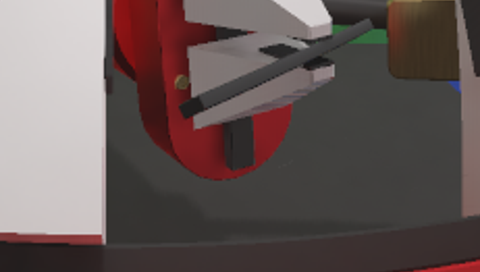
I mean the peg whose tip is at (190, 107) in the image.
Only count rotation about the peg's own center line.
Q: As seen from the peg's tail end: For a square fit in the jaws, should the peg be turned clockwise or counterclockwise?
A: Counterclockwise
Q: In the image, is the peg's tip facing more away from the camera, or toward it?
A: Toward
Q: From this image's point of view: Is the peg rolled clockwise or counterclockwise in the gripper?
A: Counterclockwise
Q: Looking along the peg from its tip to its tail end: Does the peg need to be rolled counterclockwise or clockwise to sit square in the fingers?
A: Clockwise
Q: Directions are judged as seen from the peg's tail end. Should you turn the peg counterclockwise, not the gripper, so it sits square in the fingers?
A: Yes
